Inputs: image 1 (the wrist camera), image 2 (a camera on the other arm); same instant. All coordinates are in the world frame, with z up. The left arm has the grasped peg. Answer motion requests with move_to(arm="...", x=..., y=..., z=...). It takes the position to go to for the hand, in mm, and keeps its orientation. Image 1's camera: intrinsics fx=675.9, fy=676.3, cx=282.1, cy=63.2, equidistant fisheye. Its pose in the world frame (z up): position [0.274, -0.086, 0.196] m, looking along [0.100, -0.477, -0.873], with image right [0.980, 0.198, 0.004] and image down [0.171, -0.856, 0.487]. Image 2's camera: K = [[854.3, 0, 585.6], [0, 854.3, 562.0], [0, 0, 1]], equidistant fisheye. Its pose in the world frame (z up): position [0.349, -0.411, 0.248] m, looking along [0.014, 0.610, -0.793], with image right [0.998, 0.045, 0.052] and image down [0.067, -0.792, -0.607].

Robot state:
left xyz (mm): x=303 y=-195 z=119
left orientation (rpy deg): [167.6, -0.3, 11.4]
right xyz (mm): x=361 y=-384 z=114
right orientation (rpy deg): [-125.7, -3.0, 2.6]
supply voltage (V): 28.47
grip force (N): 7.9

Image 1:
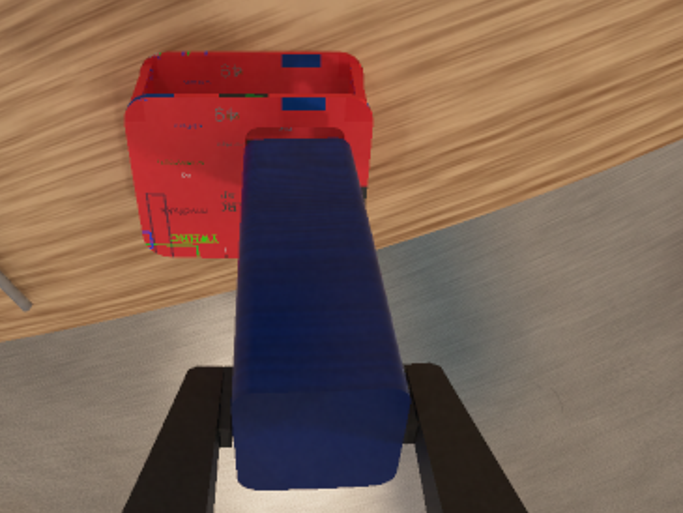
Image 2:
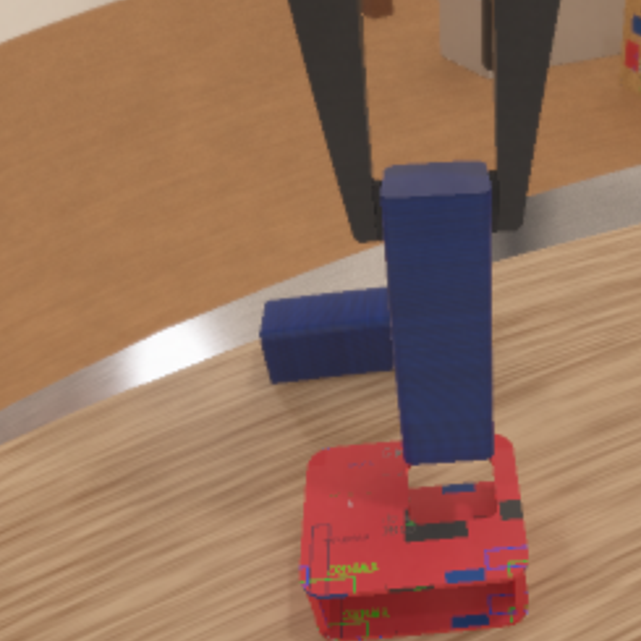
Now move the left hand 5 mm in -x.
move_to(arm="left", x=298, y=-195, z=119)
